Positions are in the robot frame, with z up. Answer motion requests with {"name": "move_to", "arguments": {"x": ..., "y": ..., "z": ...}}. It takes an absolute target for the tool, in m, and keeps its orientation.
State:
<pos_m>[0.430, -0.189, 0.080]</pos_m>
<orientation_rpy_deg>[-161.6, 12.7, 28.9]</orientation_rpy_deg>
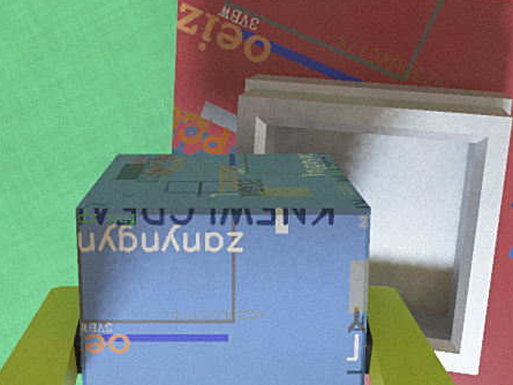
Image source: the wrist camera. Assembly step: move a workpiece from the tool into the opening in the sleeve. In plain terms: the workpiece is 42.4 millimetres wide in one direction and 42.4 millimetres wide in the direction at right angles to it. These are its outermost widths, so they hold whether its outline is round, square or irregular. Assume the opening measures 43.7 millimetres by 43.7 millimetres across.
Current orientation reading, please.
[-161.6, 12.7, 28.9]
